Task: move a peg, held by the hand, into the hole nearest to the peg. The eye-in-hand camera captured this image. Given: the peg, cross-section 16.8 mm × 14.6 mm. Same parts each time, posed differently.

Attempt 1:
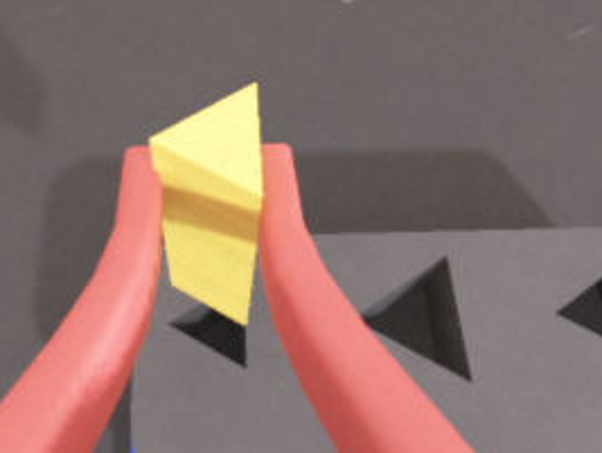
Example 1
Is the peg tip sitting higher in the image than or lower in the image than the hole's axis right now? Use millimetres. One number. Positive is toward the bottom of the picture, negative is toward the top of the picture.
0
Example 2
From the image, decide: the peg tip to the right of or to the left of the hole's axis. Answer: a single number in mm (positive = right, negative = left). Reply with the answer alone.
0
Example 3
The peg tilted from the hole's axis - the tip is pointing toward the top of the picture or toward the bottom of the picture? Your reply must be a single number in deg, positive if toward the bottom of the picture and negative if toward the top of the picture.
0
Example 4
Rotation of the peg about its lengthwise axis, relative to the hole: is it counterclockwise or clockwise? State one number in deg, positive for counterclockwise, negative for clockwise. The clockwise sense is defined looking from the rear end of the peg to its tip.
0
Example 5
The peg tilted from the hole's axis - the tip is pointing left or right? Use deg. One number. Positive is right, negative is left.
0
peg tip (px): [220, 283]
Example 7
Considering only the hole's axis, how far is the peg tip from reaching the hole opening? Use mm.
Can't tell exactly from nearly end-on: about 19 to 39 mm. A side view would help.

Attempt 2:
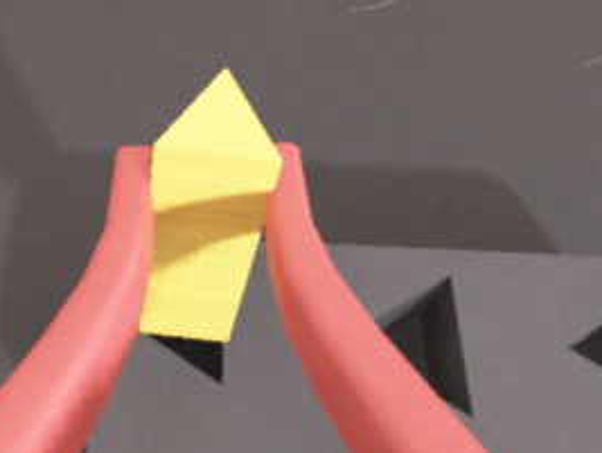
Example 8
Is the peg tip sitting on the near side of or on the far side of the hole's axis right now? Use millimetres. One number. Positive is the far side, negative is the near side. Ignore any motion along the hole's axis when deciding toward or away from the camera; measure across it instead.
0
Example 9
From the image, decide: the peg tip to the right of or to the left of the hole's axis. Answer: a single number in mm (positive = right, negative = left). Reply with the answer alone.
-2
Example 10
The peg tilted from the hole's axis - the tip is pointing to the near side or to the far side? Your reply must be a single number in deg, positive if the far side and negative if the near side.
-4
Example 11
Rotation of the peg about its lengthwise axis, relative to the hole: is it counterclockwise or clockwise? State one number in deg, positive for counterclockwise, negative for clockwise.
+27
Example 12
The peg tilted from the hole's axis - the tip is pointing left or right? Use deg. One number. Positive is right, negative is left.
-3
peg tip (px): [186, 311]
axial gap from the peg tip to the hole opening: 13 mm

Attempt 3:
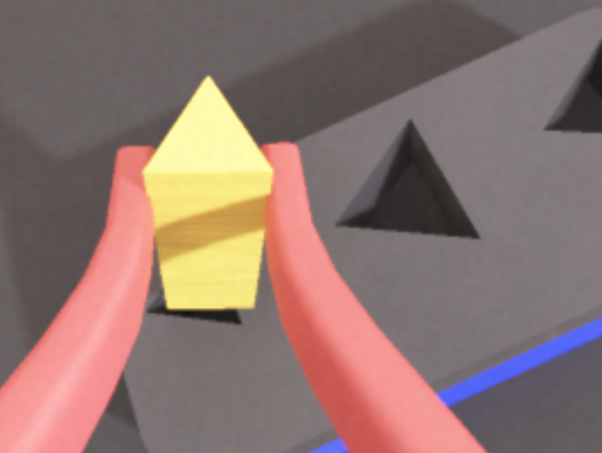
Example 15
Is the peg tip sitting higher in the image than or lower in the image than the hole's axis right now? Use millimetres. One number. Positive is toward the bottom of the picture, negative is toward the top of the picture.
0
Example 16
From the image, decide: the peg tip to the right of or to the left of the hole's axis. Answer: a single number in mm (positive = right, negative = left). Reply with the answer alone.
+4
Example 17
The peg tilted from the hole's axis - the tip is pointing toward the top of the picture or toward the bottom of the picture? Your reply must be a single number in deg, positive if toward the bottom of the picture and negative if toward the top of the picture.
+5
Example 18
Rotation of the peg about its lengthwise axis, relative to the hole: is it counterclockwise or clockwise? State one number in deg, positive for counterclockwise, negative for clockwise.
+10
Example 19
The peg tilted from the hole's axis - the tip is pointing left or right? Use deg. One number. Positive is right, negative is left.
-13
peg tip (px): [210, 283]
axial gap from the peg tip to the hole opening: 5 mm

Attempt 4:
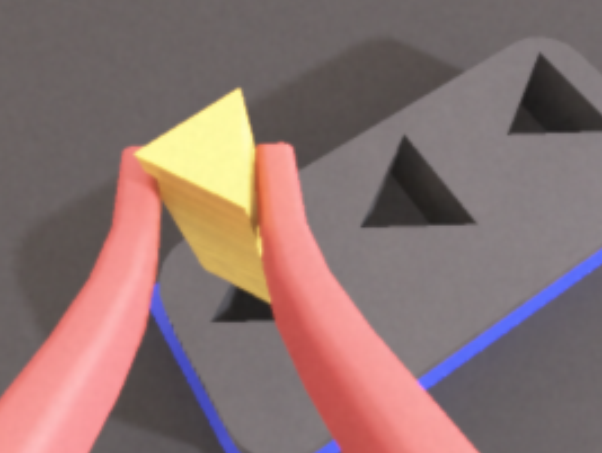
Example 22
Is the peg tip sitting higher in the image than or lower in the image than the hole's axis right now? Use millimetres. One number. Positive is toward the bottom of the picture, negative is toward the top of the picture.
+2
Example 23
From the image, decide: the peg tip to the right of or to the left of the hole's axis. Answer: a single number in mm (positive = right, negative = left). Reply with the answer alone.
0
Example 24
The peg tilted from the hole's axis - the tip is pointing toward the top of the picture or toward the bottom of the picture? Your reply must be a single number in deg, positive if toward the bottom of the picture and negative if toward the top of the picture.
-3
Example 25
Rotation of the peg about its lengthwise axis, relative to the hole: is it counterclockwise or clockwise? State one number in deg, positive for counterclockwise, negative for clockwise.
-29
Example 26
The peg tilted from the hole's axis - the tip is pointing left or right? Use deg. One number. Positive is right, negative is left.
+5
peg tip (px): [251, 265]
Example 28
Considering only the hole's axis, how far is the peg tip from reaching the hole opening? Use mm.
Can't tell exactly from nearly end-on: about 19 to 39 mm. A side view would help.

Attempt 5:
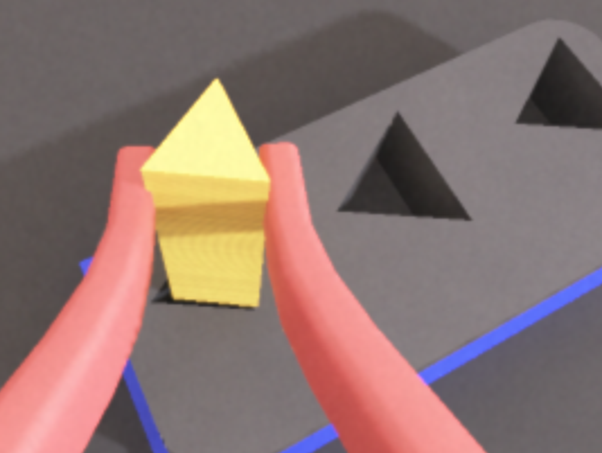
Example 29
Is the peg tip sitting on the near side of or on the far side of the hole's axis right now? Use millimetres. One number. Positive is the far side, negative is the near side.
0
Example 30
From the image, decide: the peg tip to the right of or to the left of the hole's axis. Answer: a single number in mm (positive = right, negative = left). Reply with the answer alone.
+3
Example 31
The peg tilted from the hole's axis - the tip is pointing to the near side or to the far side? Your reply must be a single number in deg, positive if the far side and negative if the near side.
0
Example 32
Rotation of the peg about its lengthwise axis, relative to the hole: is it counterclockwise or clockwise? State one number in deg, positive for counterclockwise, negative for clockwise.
-2
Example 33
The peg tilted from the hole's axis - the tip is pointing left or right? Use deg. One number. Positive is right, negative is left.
+2
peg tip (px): [218, 277]
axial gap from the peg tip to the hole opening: 0 mm

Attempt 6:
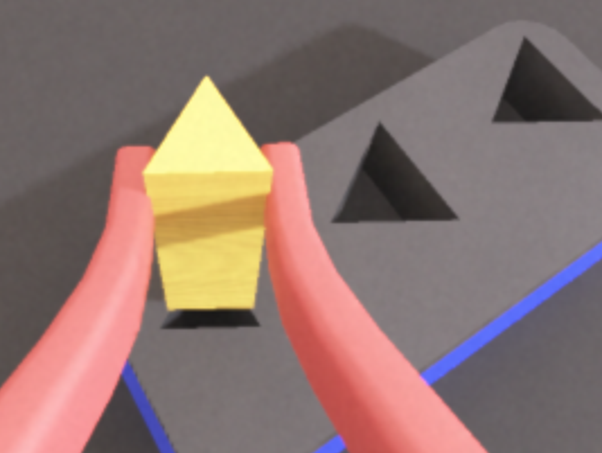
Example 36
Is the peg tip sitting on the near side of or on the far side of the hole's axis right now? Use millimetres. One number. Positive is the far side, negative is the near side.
+1
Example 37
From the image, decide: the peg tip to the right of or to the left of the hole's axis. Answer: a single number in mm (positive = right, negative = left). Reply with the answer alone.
0
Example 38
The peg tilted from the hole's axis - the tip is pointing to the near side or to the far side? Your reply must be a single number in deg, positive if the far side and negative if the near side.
0
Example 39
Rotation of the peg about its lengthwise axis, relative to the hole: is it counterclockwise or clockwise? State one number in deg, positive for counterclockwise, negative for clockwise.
0
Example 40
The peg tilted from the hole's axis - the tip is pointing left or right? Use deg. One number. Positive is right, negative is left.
0
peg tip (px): [210, 283]
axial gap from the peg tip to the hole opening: 8 mm

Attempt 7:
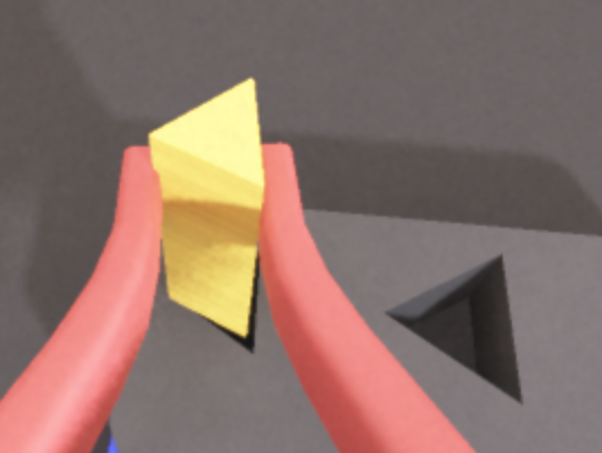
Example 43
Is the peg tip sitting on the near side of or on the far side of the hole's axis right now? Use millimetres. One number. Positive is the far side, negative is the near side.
0
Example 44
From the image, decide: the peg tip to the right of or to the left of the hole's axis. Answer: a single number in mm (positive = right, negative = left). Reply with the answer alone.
-2
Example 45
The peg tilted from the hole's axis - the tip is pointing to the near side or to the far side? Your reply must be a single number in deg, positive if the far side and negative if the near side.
0
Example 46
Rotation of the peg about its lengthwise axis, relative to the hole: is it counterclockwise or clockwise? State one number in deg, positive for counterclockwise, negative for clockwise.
+9
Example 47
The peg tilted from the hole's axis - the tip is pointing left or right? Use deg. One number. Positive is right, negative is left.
0
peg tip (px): [218, 294]
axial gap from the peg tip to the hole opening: 1 mm

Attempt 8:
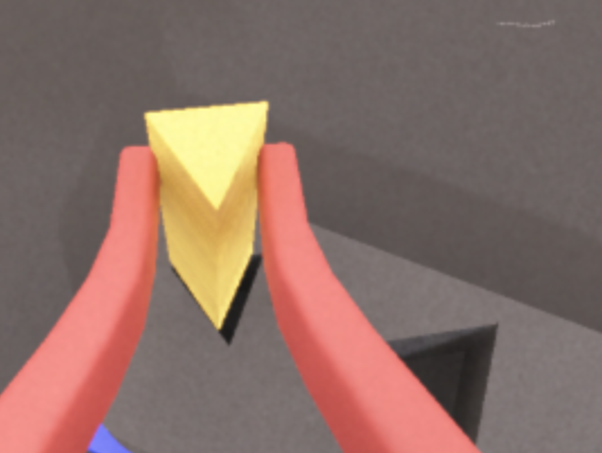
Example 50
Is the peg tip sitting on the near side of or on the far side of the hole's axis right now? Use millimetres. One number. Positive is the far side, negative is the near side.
-1
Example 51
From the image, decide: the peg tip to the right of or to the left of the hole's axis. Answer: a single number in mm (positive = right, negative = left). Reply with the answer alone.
-2
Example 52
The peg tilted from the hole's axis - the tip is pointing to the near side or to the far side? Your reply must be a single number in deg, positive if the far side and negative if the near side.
0
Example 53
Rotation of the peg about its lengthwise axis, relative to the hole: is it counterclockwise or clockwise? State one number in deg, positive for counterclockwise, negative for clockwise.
-2
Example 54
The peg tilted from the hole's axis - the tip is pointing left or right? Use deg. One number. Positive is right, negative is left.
0
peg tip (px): [213, 280]
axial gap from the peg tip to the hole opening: 10 mm
